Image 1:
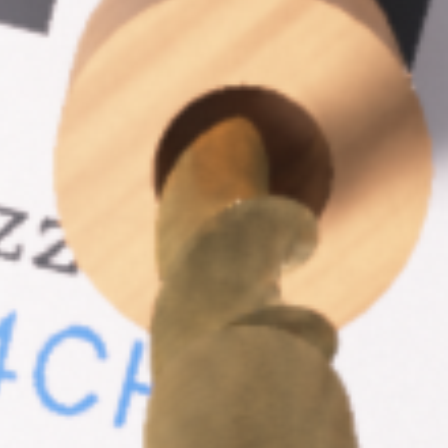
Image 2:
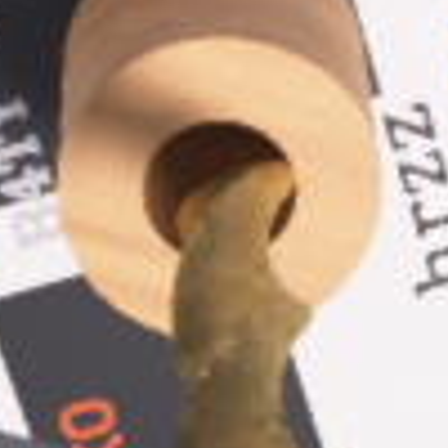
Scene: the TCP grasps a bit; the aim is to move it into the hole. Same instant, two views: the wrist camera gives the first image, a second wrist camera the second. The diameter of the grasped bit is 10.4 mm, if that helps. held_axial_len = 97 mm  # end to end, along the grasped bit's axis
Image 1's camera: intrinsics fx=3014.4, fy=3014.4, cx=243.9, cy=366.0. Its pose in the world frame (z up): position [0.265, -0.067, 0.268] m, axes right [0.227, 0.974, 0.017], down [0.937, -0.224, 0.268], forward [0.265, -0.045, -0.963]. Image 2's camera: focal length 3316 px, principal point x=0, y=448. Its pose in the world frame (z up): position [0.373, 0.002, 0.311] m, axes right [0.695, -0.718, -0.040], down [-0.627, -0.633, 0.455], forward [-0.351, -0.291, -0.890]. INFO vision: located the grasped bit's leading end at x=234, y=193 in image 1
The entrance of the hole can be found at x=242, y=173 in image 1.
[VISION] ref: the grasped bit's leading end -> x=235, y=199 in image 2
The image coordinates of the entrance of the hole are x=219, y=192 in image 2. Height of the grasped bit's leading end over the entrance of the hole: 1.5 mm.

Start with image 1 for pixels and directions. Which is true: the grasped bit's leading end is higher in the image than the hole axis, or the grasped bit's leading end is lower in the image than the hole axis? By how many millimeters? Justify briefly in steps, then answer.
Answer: Leading end at x=234, y=193, hole at x=242, y=173
Gap along the axis ≈ 1.5 mm
Pushed straight in, it lands at x=234, y=188
Its miss has a component of 14.8 px toward the bottom of the picture
Scale that way ≈ 14.63 px/mm
Offset = 14.8 / 14.63 = 1.0 mm
So: lower, 1.0 mm
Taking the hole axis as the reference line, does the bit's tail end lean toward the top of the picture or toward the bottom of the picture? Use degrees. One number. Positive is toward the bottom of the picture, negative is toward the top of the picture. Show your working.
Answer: Leading end at x=234, y=193
50 mm back along its center line: x=247, y=401
If it were straight, that would be at x=248, y=404
The difference has a component of 2.4 px toward the top of the picture
At about 18.99 px/mm, that's 2.4 / 18.99 = 0.1 mm
Its tail end leans asin(0.1 / 50) = 0° that way
So: 0
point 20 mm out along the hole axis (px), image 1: x=248, y=242
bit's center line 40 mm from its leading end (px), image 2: x=248, y=432
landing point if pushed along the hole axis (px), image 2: x=234, y=192
